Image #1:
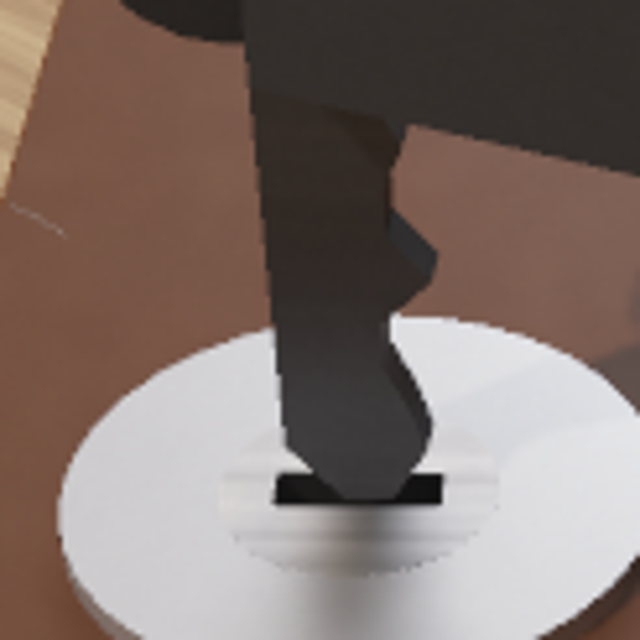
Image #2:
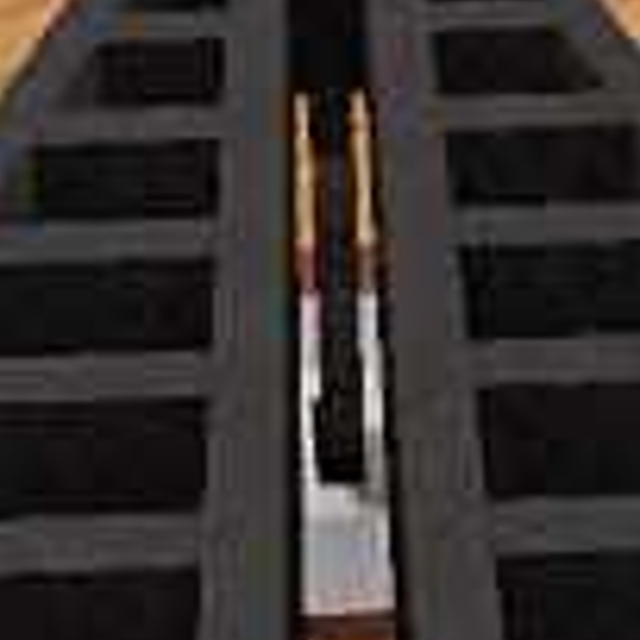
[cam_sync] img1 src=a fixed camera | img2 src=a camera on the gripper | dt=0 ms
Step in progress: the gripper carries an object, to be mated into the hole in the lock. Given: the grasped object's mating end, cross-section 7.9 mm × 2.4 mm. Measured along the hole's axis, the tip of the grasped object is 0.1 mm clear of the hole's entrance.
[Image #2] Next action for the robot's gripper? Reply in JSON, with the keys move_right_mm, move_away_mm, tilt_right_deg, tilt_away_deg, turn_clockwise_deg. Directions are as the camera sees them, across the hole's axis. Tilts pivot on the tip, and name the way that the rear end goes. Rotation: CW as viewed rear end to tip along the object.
{"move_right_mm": -0.3, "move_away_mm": 0.6, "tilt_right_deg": 0, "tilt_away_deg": 0, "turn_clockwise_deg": -3}
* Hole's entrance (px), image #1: (358, 490)
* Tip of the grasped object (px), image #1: (372, 484)
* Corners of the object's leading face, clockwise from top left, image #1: (352, 468), (399, 470), (392, 500), (344, 498)
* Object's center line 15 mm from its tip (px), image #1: (350, 228)
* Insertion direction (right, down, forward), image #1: [0.07, 0.75, 0.66]
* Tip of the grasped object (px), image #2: (343, 445)
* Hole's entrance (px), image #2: (338, 441)
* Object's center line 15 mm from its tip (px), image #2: (335, 216)
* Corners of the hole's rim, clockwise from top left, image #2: (308, 399), (357, 396), (369, 484), (317, 488)
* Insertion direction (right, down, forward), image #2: [0.03, 0.88, 0.47]
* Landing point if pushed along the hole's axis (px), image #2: (343, 447)
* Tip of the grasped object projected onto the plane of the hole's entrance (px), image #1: (372, 486)
